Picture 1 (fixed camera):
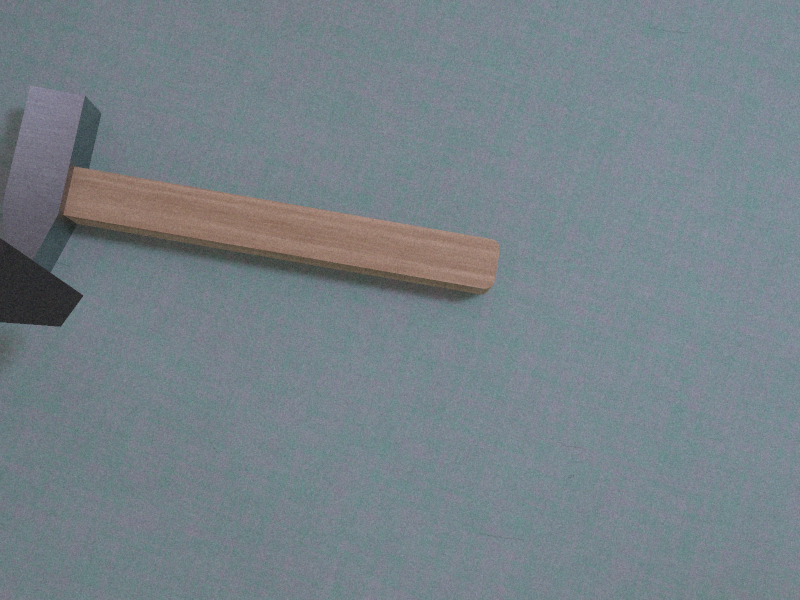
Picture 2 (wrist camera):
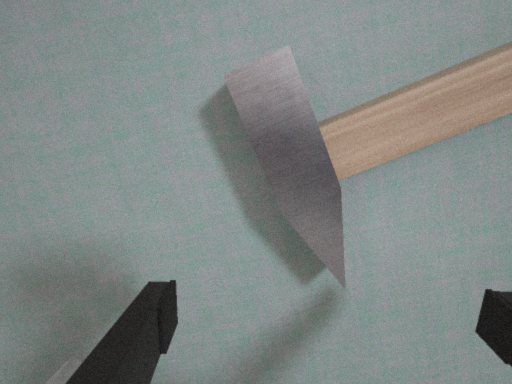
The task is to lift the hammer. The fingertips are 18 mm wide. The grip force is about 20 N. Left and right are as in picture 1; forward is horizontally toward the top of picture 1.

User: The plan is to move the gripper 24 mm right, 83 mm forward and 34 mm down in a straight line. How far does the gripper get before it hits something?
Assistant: All the way
